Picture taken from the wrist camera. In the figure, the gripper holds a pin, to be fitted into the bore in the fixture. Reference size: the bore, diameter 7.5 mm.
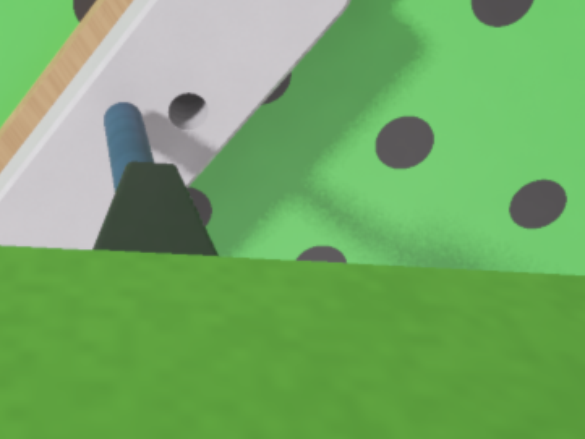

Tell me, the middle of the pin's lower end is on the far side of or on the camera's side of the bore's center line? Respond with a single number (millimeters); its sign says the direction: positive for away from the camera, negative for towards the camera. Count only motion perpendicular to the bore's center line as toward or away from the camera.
-1.3

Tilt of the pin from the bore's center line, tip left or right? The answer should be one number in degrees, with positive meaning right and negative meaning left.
-6

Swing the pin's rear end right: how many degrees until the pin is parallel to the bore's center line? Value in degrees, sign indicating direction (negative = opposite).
-6

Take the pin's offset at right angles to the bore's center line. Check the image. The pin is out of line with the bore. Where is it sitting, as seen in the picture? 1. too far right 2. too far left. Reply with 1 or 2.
2
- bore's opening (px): (188, 111)
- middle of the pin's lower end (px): (122, 119)
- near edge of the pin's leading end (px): (121, 101)
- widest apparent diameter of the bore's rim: 40 px
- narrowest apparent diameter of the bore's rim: 37 px
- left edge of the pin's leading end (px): (103, 121)
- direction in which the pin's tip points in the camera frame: [-0.11, -0.44, 0.89]
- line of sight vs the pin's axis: 24°
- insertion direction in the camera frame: [-0.01, -0.43, 0.90]
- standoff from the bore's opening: 5.3 mm
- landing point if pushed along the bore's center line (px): (123, 108)
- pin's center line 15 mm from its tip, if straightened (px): (121, 155)
